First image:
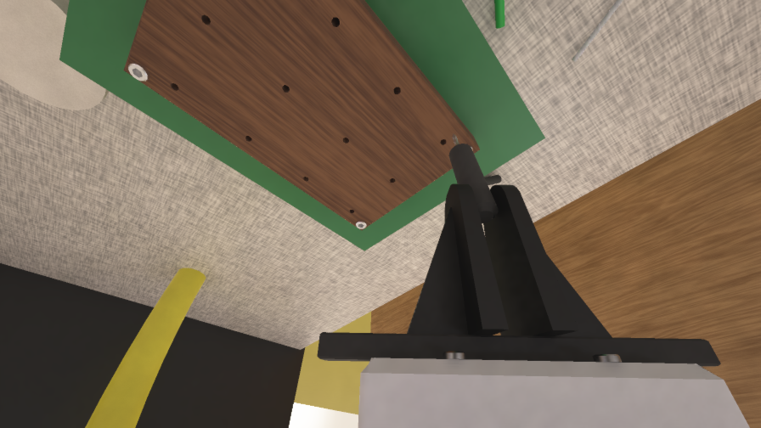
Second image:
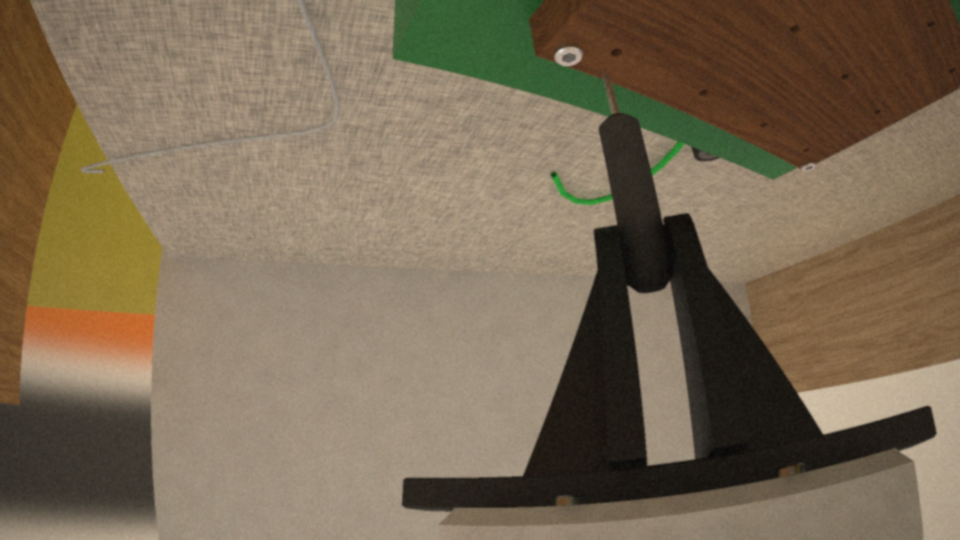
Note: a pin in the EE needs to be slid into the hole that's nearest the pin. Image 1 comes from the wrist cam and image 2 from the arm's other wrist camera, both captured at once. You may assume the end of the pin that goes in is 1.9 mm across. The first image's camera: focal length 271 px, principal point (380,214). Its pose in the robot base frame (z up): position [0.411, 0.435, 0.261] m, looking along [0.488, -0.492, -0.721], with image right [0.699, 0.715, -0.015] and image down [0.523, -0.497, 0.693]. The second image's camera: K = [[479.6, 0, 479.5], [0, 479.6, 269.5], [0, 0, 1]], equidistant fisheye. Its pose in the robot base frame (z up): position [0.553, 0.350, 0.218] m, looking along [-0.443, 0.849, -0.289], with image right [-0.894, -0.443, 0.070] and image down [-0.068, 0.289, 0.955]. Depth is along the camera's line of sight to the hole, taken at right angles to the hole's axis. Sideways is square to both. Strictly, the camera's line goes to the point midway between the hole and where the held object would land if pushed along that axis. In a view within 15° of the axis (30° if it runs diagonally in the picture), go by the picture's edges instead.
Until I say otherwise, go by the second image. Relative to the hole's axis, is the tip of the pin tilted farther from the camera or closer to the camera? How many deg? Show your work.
If it were straight, the pin would be seen about 51° from end-on
It's seen about 51° from end-on
Its tail end leans 51 - 51 = 0°
=> 0°

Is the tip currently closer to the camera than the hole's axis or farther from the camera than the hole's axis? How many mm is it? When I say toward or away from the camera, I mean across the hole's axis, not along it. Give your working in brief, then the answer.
The second image: tip at (603,67), hole at (616,53)
The first image: tip at (453,133), hole at (443,142)
Let g be the gap along the axis, d the offset away from the second image's camera, and s the offset to the right in the second image
s ≈ -4.2 mm
In the second image it looks 2.9 mm out along the axis: 0.77 g + 0.64 d + 0.01 s = 2.9
In the first image it looks -2.2 mm out along the axis: 0.52 g - 0.81 d - 0.29 s = -2.2
Solving: g = 0.2 mm, d = 4.4 mm
=> farther, 4.4 mm

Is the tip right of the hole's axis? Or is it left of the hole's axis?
left
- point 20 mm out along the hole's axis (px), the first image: (450,164)
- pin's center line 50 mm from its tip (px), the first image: (478,202)
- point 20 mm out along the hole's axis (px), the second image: (635,119)
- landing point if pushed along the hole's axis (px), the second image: (603,67)
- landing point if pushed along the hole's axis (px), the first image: (453,133)

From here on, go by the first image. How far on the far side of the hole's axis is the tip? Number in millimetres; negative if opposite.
-2.5
